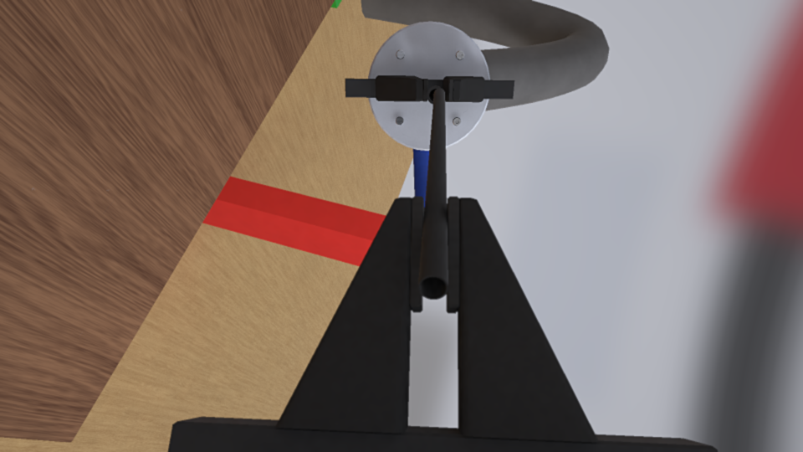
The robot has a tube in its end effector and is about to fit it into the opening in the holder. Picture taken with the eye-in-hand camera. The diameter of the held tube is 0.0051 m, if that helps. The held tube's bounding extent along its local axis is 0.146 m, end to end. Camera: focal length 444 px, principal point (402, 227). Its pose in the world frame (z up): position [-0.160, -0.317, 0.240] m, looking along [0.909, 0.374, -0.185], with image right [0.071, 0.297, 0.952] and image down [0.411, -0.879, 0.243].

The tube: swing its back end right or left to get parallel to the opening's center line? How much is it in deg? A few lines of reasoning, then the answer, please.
Tip at (439, 94)
50 mm back along its center line: (438, 125)
If it were straight, that would be at (439, 97)
The difference has a component of 0.7 px left
At about 2.86 px/mm, that's 0.7 / 2.86 = 0.2 mm
Its back end leans asin(0.2 / 50) = 0° that way
Answer: 0°
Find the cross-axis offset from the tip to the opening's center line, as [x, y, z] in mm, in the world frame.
[0.4, -0.9, -1.7]
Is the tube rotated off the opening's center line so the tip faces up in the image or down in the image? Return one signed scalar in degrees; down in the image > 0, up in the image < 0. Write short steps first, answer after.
Tip at (439, 94)
50 mm back along its center line: (438, 125)
If it were straight, that would be at (439, 97)
The difference has a component of 27.9 px down in the image
At about 2.94 px/mm, that's 27.9 / 2.94 = 9.5 mm
Its back end leans asin(9.5 / 50) = 11° that way, so its tip points up in the image
Answer: -11
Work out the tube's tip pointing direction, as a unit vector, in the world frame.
[0.60, 0.77, -0.20]
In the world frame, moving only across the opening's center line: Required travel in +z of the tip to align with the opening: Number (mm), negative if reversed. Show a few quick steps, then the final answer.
Move right ≈ -1.8 mm, along [0.01, 0.25, 0.97]
Move down in the image ≈ 0.6 mm, along [0.67, -0.72, 0.17]
z: -1.8 × 0.97 + 0.6 × 0.17 = -1.6 mm
Answer: -1.6
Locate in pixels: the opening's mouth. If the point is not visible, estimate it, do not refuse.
(435, 95)
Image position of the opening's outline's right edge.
(441, 95)
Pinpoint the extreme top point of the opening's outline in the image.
(435, 88)
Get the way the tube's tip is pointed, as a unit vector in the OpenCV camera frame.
[0.08, -0.48, 0.87]
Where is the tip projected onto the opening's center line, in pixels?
(435, 95)
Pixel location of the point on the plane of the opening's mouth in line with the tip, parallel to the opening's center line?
(439, 93)
